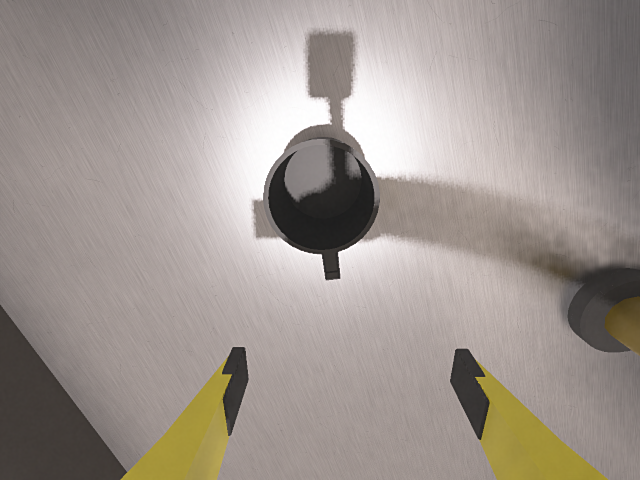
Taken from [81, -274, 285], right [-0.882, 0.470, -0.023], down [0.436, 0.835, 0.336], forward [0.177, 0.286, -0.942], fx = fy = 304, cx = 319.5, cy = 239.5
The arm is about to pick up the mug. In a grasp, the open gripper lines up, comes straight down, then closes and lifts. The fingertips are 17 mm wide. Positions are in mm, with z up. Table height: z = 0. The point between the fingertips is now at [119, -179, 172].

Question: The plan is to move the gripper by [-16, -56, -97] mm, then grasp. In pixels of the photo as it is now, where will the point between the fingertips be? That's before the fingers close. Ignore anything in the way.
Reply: [325, 199]

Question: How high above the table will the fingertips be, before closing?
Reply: 74 mm

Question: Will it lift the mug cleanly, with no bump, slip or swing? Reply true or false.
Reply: true

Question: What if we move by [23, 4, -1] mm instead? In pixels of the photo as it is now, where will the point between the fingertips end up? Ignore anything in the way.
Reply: [310, 386]

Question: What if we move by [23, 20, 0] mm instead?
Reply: [325, 409]

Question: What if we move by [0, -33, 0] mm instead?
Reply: [314, 309]

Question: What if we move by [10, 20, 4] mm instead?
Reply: [348, 408]
